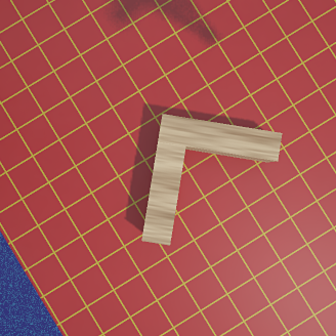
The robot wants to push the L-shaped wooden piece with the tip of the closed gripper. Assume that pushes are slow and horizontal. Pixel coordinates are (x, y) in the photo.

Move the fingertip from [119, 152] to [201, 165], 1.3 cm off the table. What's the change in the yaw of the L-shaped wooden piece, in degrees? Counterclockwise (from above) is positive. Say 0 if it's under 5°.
0
